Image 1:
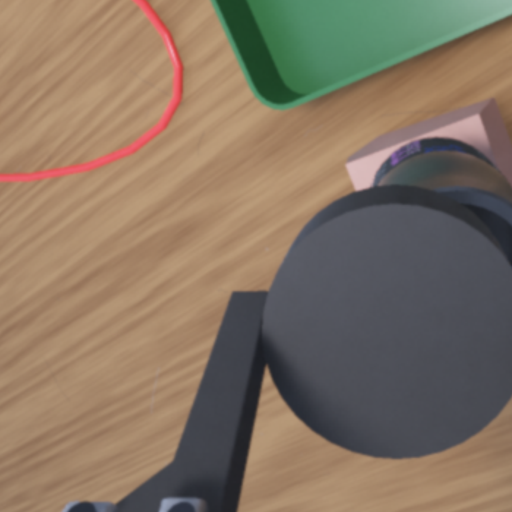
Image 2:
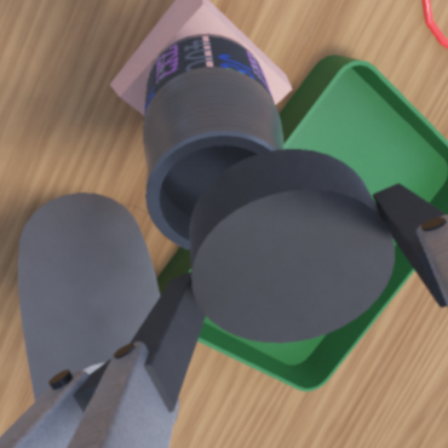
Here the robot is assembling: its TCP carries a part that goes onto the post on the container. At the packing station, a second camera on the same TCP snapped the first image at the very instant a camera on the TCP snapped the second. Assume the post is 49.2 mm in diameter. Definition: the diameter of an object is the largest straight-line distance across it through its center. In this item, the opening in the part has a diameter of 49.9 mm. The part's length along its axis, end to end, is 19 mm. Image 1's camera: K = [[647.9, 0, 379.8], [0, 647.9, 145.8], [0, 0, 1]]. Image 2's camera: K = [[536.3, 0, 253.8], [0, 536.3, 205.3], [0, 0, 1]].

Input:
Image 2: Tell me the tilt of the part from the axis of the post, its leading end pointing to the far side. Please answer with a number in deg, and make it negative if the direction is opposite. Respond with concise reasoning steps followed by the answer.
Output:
Leading end at [282, 229]
10 mm back along its center line: [288, 251]
If it were straight, that would be at [288, 251]
The difference has a component of 0.0 px to the far side
At about 2.69 px/mm, that's 0.0 / 2.69 = 0.0 mm
Its tail end leans asin(0.0 / 10) = 0° that way
=> 0

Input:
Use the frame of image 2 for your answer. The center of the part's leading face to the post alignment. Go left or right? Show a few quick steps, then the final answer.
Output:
Leading end at [282, 229], post at [221, 199]
Gap along the axis ≈ 22.9 mm
Pushed straight on, it lands at [270, 185]
Its miss has a component of 50.8 px right
Scale that way ≈ 3.05 px/mm
Offset = 50.8 / 3.05 = 16.7 mm
=> Left

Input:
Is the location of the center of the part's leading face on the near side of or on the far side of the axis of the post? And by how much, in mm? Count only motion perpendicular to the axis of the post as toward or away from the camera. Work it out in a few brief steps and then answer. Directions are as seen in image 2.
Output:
Image 2: leading end at [282, 229], post at [221, 199]
Image 1: leading end at [395, 299], post at [457, 277]
Let g be the gap along the axis, d the offset away from image 2's camera, and s the offset to the right in image 2
s ≈ 16.6 mm
In image 2 it looks 11.0 mm out along the axis: 0.58 g + 0.81 d - 0.07 s = 11.0
In image 1 it looks 1.1 mm out along the axis: 0.35 g - 0.81 d - 0.48 s = 1.1
Solving: g = 22.8 mm, d = -1.3 mm
=> Near side, 1.3 mm
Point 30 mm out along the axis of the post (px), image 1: [470, 323]
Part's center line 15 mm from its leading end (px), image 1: [395, 326]
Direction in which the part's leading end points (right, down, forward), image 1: [0.02, -0.14, 0.99]
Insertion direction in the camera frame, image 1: [0.02, -0.14, 0.99]
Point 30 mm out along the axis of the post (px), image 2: [229, 259]
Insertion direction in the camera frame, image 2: [-0.13, -0.58, 0.80]
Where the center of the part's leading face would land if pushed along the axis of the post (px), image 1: [395, 266]
